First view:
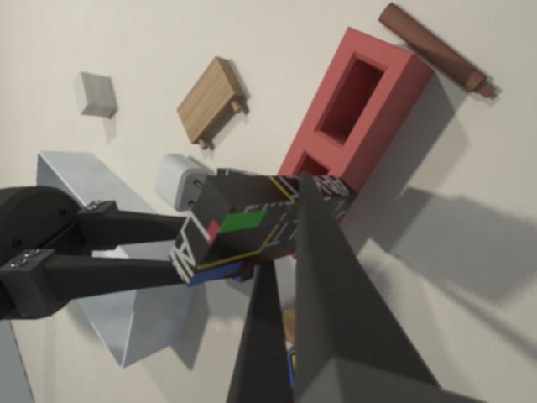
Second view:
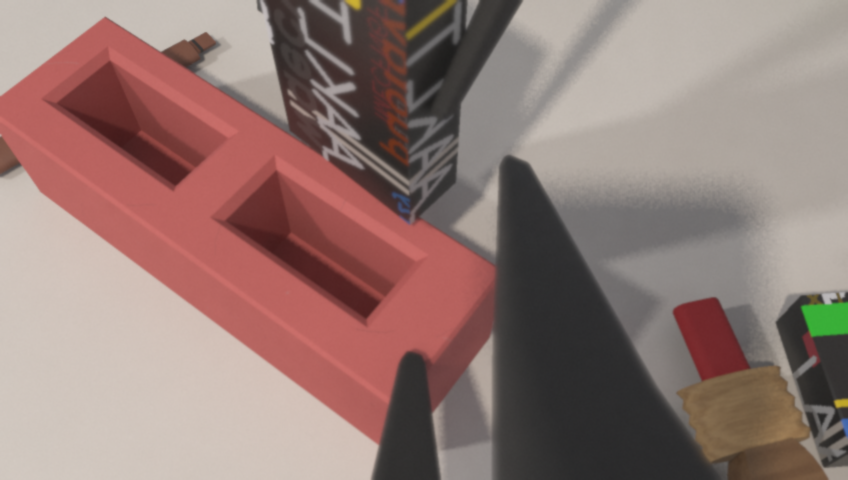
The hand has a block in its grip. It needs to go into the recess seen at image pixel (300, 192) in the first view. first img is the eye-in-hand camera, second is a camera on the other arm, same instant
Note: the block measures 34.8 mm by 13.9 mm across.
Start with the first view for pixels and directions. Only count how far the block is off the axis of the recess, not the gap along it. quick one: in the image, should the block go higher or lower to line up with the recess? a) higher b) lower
a
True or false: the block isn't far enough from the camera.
True
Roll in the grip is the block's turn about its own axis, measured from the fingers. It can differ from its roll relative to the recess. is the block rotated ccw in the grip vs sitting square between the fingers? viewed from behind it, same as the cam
no
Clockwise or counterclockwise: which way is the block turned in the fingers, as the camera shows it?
clockwise
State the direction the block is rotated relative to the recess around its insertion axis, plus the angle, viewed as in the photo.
clockwise, 6°
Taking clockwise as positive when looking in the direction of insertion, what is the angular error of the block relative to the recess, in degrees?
6°
